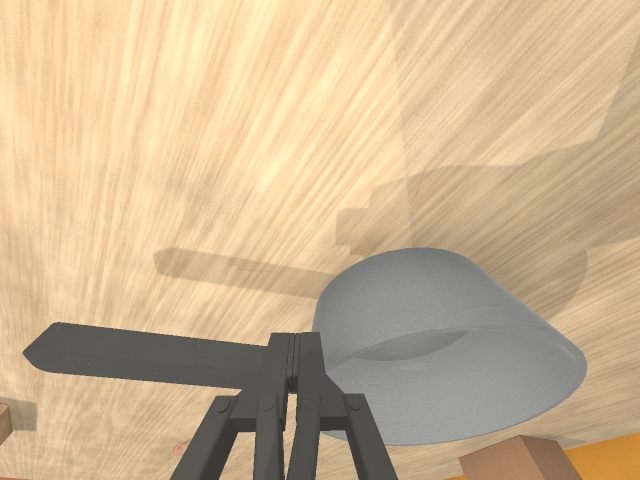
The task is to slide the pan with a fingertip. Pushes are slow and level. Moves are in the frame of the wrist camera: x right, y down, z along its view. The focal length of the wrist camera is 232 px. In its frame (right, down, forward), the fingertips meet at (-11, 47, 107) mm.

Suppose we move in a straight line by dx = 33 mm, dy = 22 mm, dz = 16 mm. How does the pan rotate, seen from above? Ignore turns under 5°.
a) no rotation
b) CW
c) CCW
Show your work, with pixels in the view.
The push goes from (296, 341) to (361, 369).
In the view, it goes mostly right.
The center of mass is at (398, 340). Projected to the push's height, it's at (414, 392).
The push's line passes through the center of mass.
Pushing right, through the center of mass, slides it with almost no turn.
Answer: a
